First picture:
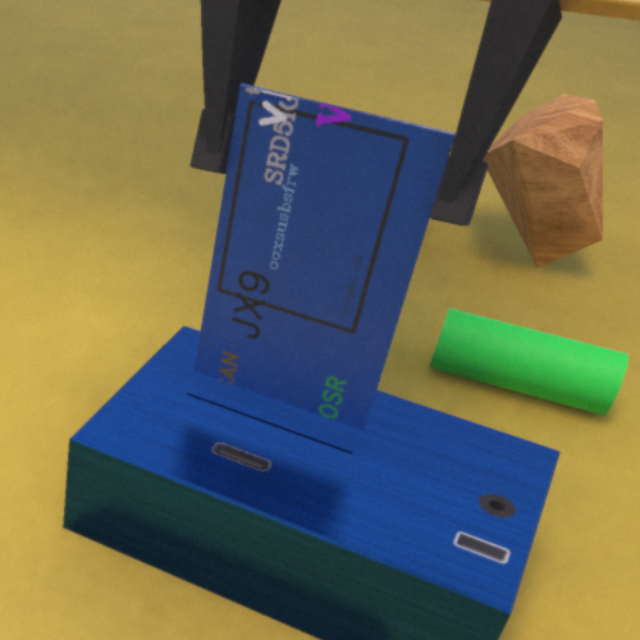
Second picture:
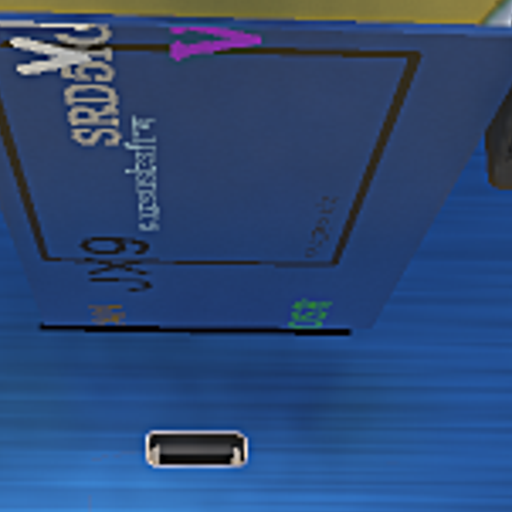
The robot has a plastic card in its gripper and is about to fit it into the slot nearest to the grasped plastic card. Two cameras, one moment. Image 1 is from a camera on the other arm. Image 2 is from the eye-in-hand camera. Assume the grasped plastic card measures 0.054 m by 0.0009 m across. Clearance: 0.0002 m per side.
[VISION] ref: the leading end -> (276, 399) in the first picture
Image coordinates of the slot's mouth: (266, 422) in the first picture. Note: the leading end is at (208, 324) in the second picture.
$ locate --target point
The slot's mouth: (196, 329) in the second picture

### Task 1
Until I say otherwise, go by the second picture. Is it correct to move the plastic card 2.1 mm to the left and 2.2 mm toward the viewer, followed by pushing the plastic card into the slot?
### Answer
No. That move goes the wrong way. Move the plastic card 2.1 mm to the left and 2.2 mm away from the viewer. Then push it straight in.
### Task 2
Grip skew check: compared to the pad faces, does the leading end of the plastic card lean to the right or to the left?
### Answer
left
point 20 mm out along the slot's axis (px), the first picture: (279, 367)
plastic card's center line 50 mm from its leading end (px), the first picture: (312, 244)
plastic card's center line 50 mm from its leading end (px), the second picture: (221, 195)
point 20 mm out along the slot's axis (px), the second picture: (198, 290)
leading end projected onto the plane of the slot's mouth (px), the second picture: (207, 343)
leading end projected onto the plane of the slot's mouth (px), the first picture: (269, 428)
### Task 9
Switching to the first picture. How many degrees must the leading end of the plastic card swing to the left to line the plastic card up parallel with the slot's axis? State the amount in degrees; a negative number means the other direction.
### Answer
0
